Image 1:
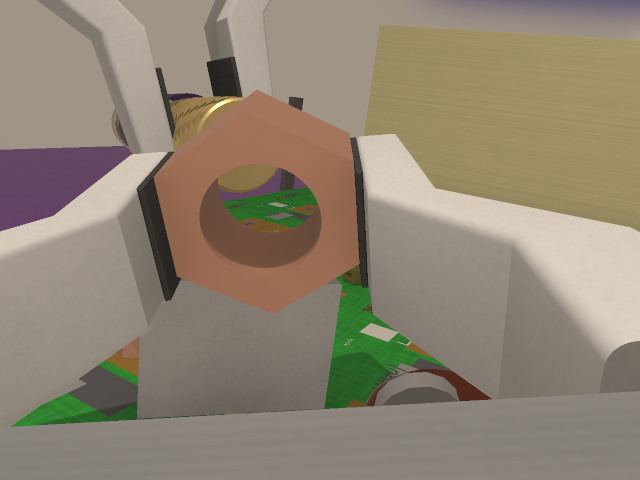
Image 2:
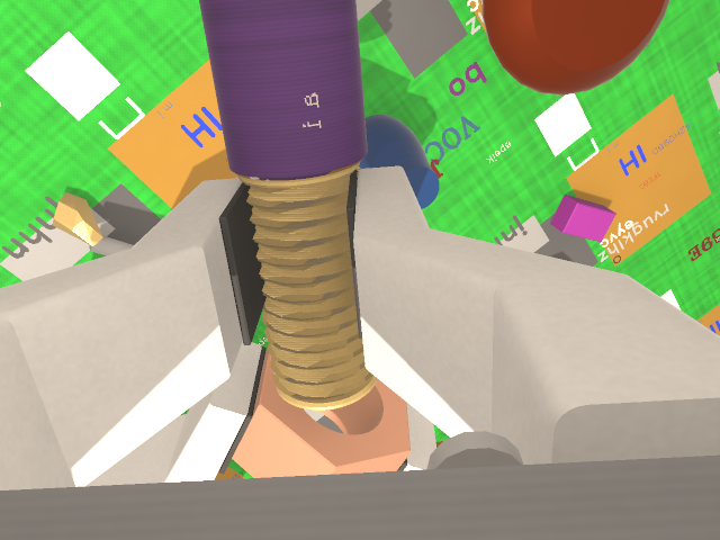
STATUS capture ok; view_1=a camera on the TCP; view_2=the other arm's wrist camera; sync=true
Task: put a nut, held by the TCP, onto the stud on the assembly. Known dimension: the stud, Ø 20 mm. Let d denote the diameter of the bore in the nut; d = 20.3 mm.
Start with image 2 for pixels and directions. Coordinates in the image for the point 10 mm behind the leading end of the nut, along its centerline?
[320, 424]
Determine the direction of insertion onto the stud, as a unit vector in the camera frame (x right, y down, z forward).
[-0.08, -0.90, -0.43]
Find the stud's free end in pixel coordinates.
[327, 379]
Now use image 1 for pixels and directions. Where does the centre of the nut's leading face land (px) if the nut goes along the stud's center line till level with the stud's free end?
[253, 179]
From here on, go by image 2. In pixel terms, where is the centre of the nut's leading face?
[339, 393]
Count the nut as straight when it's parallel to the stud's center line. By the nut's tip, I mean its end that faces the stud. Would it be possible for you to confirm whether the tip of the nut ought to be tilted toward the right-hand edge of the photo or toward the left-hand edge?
It ought to be tilted toward the left-hand edge.
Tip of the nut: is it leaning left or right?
Right.
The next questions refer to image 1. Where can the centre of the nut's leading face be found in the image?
[269, 185]
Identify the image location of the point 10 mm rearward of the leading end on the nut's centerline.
[264, 205]
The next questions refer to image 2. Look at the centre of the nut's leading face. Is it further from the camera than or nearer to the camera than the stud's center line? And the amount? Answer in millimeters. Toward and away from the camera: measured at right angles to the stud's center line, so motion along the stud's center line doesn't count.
7 mm further
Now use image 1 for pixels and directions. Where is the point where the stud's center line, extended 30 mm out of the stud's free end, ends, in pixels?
[306, 160]
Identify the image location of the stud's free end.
[241, 146]
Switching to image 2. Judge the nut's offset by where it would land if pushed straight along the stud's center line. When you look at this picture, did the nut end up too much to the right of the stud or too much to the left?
right
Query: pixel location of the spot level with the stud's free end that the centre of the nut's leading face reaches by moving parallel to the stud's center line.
[334, 357]
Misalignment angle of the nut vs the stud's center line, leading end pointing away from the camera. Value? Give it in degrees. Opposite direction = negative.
-12
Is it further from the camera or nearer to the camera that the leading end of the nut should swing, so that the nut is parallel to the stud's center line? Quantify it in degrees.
12° further
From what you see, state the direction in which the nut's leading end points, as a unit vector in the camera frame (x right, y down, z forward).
[0.41, -0.76, -0.51]
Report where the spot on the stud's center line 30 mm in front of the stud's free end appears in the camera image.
[342, 496]
